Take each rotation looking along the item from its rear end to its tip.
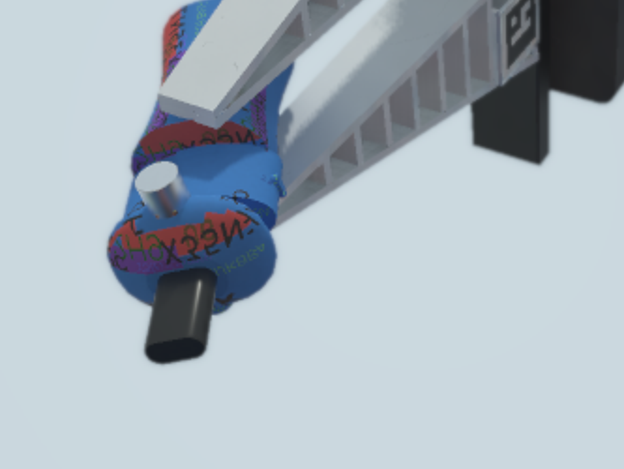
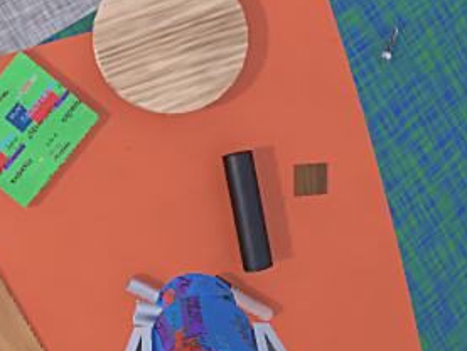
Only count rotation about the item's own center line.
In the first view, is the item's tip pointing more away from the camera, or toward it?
Toward

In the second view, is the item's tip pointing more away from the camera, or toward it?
Away

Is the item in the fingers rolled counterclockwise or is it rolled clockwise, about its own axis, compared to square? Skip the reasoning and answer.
Clockwise
